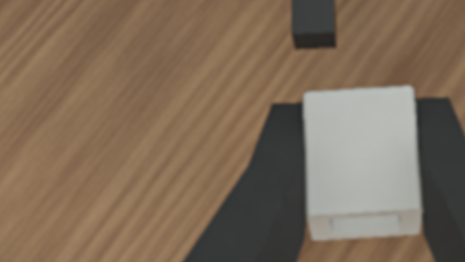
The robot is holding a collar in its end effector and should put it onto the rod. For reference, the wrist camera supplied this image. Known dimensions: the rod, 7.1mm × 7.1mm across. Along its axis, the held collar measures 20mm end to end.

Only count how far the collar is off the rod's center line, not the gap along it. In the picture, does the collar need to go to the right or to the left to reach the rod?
It needs to go to the left.
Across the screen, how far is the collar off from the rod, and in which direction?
7.3 mm to the right
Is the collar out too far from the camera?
Yes
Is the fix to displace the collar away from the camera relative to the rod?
No
